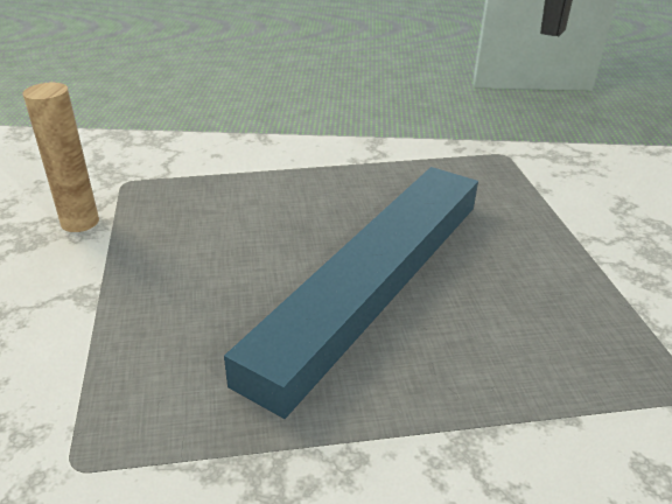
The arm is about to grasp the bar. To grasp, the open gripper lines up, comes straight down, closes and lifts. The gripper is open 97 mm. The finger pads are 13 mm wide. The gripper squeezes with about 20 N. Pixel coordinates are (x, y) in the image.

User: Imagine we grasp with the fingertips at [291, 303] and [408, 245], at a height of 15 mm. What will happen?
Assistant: A finger hits the bar on the way in.
